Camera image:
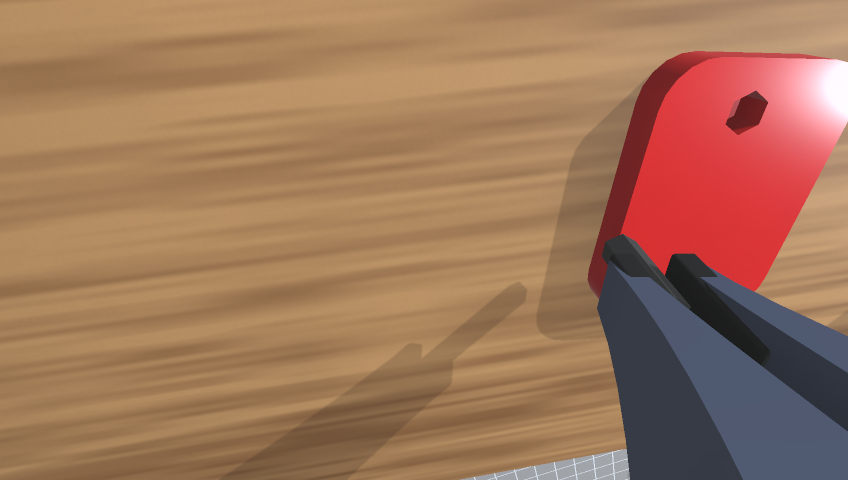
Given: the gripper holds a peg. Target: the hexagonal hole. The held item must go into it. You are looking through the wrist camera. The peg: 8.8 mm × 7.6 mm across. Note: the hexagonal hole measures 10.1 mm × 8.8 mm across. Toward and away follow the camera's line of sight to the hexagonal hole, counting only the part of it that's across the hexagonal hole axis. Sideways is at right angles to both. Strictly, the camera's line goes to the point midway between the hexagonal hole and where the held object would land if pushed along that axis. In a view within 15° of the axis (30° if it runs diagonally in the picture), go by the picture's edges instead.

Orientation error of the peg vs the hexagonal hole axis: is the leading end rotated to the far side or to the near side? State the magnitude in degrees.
far side, 8°

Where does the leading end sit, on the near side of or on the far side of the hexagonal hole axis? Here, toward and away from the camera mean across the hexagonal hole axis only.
near side

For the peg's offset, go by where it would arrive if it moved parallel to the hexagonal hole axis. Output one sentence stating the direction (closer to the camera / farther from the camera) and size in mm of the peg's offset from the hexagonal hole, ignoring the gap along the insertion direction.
The peg is 7 mm closer to the camera.

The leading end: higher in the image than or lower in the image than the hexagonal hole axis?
lower

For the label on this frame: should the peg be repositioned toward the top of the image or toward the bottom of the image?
Top

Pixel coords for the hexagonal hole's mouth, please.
(746, 113)

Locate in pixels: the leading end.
(618, 248)

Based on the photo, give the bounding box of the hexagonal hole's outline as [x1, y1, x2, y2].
[726, 91, 767, 133]

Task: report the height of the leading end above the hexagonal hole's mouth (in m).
0.004 m

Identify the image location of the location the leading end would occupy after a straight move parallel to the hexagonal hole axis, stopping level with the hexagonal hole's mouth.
(611, 241)
